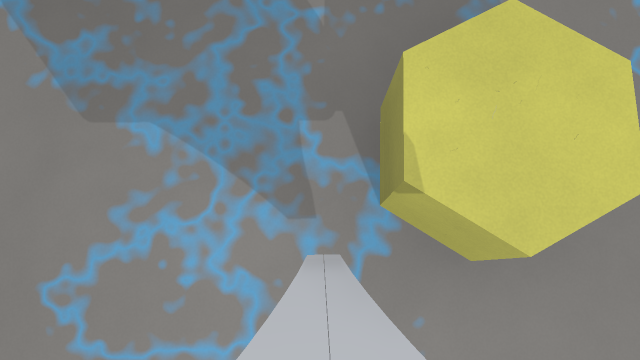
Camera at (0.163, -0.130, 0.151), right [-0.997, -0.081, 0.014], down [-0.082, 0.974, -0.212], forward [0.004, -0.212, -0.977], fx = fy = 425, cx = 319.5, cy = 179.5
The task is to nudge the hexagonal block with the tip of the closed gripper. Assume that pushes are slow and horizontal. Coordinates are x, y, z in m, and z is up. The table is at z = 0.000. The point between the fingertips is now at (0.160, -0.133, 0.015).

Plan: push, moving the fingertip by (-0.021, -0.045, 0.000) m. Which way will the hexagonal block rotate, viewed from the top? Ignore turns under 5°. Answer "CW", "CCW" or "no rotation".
CW

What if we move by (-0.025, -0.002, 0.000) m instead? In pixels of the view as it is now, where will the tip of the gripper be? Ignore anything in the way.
(402, 261)

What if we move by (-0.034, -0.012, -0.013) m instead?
(421, 236)

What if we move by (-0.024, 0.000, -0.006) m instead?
(396, 268)
